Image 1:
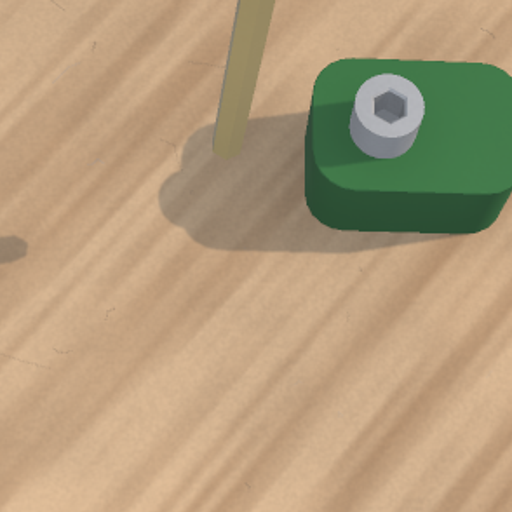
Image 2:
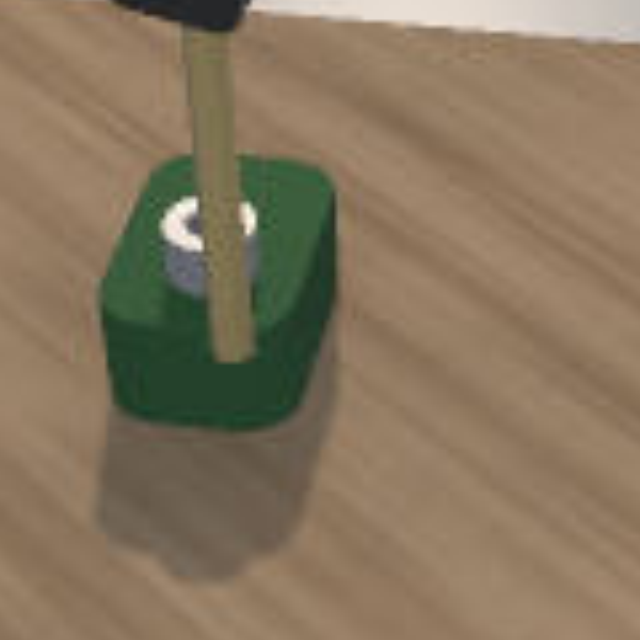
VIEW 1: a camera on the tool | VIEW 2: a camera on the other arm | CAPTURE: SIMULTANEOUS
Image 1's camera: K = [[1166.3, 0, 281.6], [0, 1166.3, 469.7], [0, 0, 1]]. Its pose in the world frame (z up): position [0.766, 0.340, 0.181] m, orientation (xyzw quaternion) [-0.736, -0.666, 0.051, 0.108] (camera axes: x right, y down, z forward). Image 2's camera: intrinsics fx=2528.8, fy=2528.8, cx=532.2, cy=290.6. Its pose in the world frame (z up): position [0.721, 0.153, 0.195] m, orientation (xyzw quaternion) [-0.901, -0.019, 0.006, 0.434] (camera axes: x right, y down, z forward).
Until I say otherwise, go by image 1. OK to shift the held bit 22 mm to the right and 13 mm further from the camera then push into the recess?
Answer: Not yet. Swing the held bit's top 4° to the left and 2° nearer to the camera, pivoting on its tip. Then make that move, and guide it straight in.
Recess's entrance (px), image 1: [389, 105]
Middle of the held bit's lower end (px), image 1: [226, 146]
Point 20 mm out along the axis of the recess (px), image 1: [413, 24]
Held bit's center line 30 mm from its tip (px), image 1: [253, 16]
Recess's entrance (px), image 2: [209, 222]
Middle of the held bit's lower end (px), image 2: [233, 352]
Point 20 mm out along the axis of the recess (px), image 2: [195, 71]
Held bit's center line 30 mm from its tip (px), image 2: [210, 96]
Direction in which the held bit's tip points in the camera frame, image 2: [0.01, 0.83, 0.55]
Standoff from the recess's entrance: 2 mm
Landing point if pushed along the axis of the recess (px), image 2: [235, 369]
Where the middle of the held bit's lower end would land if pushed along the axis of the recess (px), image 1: [225, 154]
